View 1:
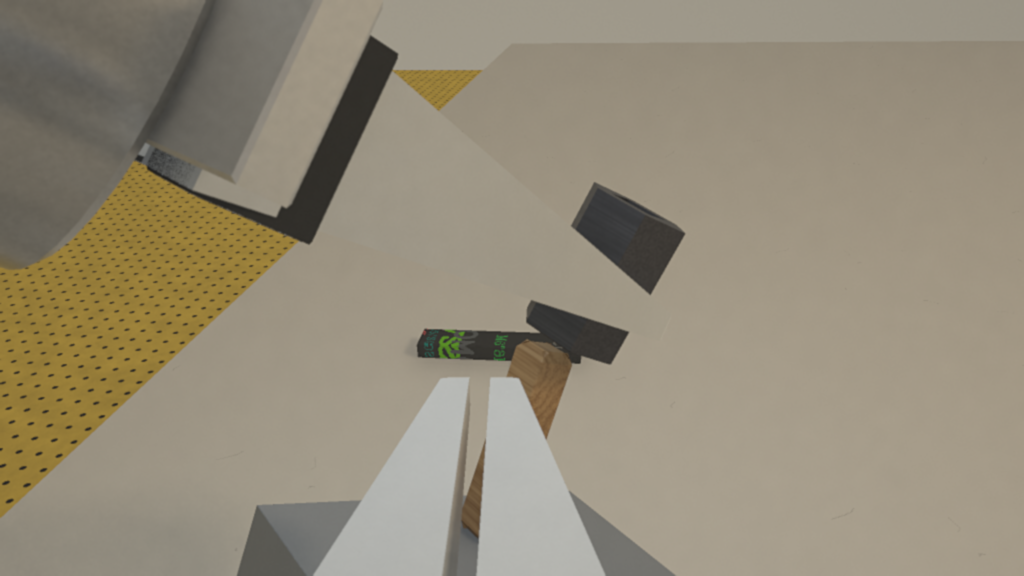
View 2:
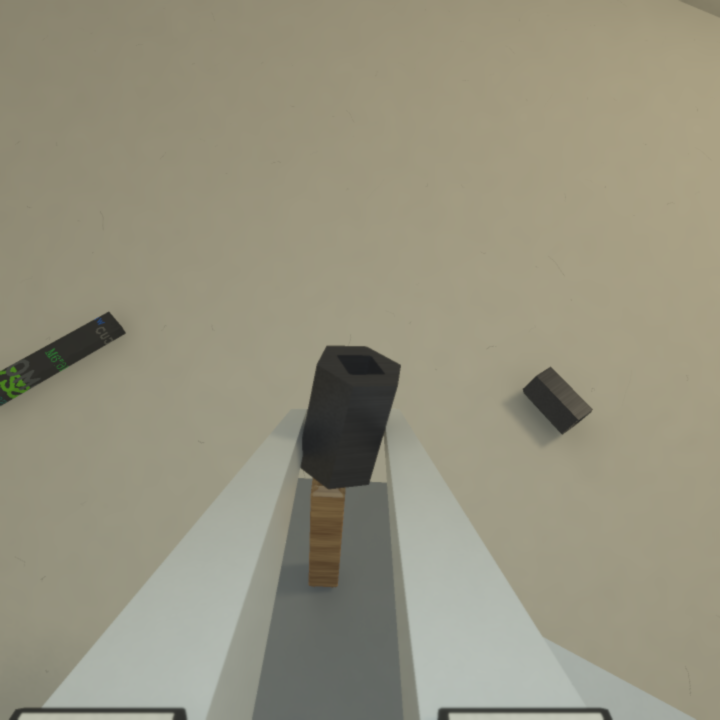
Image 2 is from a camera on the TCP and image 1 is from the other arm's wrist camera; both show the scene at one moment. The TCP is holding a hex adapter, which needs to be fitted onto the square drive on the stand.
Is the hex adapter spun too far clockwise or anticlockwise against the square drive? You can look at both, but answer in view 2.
anticlockwise
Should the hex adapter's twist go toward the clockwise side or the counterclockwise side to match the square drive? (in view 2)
clockwise
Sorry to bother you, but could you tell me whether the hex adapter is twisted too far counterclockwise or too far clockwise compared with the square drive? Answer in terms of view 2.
Counterclockwise
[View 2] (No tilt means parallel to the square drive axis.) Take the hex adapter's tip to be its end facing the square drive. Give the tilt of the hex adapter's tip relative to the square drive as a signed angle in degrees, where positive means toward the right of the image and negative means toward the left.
-8°
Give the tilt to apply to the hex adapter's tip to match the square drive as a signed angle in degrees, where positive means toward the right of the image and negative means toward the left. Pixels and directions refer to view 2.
+8°
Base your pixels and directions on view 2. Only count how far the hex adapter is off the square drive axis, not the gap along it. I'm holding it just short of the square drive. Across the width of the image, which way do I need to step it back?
To the left.
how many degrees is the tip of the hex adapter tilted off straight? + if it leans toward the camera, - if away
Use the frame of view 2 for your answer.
+5°
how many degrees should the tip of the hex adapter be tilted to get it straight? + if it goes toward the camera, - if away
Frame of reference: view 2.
-5°
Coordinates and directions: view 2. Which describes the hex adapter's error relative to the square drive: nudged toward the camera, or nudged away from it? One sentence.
It's nudged away from the camera.
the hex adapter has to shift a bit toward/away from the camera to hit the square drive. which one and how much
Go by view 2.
toward, 2.9 mm
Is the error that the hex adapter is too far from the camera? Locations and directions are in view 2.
Yes
